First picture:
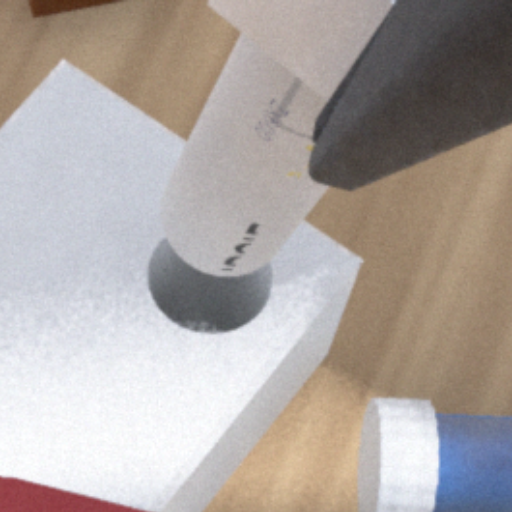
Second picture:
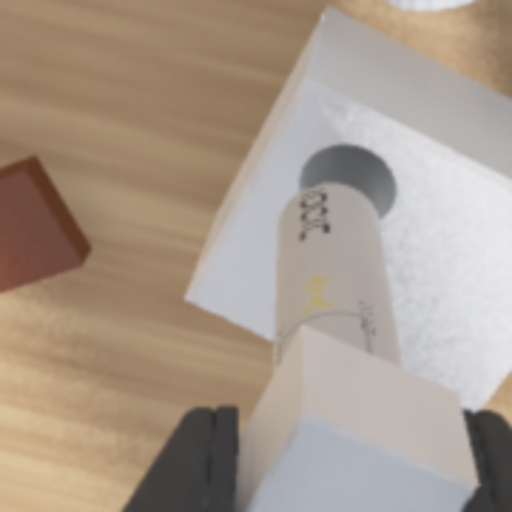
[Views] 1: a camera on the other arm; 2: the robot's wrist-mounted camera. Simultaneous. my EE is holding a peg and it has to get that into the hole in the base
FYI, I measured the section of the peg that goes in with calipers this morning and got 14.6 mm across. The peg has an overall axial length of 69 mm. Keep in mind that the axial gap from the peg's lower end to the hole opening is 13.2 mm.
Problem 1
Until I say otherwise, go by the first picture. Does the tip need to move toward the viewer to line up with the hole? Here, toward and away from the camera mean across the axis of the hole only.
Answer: yes
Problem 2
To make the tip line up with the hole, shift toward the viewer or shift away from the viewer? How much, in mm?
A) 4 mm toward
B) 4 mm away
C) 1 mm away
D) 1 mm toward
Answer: D
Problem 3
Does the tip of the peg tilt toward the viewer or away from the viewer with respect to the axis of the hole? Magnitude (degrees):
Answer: away, 8 degrees
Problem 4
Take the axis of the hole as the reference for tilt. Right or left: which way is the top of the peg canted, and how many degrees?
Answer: Right, 8 degrees
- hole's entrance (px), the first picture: (210, 276)
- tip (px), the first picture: (224, 213)
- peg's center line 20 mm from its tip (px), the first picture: (267, 145)
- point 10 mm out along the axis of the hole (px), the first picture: (217, 236)
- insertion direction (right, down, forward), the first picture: [0.00, 0.31, 0.95]
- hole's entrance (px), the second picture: (347, 188)
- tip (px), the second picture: (329, 231)
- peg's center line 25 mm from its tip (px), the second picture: (333, 310)
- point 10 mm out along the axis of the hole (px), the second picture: (340, 221)
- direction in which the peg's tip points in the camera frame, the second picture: [0.00, -0.39, 0.92]
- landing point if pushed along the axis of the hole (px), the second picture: (339, 185)
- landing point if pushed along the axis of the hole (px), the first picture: (214, 268)
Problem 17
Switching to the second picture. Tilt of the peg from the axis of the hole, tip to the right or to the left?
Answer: left
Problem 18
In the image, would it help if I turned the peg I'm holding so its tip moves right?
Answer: Yes
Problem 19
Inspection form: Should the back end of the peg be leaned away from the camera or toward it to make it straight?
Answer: The back end should be leaned 10° away from the camera.
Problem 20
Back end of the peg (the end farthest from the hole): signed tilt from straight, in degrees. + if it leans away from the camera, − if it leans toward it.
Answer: -10°
